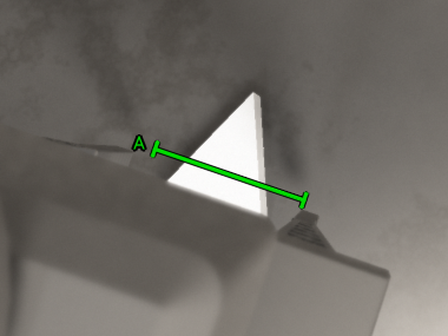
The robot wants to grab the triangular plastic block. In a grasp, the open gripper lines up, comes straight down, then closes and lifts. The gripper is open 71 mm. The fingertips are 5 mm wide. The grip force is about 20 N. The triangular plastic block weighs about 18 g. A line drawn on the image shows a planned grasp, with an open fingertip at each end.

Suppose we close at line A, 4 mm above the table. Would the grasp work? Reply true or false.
true
